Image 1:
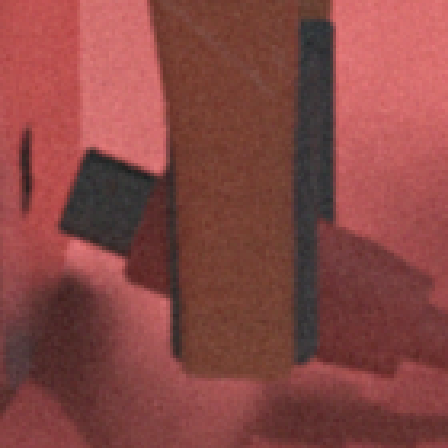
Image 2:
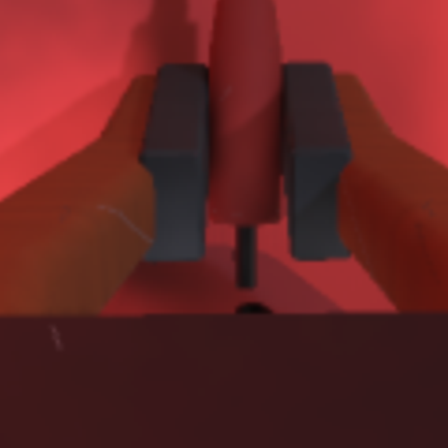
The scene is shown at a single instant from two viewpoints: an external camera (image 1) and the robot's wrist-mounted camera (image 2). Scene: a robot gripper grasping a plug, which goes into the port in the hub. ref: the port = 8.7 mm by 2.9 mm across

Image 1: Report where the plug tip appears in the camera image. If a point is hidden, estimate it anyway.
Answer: (71, 188)

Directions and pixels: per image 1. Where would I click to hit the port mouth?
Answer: (26, 170)

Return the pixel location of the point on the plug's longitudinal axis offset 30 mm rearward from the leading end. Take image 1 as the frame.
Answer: (390, 319)

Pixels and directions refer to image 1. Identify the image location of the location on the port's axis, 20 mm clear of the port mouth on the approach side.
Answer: (253, 202)

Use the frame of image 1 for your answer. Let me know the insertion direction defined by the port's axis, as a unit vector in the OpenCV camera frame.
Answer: [-0.98, -0.14, 0.15]

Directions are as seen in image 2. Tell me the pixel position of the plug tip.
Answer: (245, 283)

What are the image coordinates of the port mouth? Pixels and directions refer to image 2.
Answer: (263, 321)

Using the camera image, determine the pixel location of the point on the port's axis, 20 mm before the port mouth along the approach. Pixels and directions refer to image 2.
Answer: (262, 148)

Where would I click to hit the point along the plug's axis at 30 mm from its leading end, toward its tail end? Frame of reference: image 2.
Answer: (245, 18)

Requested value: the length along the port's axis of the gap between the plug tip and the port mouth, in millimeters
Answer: 4 mm

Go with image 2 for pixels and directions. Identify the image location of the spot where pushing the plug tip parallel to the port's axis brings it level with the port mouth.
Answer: (245, 314)

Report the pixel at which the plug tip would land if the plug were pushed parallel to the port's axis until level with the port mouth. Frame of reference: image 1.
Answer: (29, 182)

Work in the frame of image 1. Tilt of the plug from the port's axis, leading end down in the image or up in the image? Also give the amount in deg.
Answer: up, 14°

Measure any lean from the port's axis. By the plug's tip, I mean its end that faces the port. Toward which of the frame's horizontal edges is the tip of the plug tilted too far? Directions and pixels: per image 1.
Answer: Toward the top edge

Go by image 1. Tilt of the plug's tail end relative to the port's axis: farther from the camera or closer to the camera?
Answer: farther

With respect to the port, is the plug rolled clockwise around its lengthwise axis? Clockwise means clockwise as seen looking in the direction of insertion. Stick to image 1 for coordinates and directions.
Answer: yes

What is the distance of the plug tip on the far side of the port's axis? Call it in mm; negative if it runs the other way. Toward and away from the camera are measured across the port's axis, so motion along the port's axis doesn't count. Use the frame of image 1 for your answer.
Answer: +2
